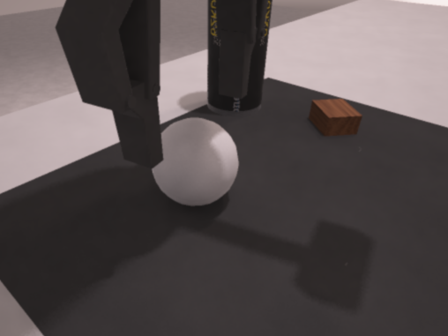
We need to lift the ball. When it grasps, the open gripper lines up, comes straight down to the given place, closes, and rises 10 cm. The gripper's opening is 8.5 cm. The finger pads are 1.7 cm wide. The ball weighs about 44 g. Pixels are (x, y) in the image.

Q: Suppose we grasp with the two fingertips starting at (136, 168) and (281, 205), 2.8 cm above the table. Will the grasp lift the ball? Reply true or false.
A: false
